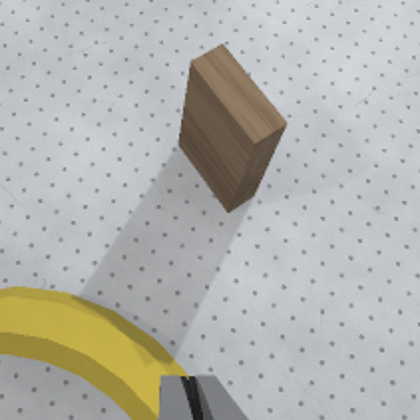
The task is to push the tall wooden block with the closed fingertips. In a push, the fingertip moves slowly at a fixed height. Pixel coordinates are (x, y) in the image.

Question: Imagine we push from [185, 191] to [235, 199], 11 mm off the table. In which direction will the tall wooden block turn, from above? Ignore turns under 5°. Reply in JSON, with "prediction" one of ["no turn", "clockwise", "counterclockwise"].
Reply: {"prediction": "counterclockwise"}
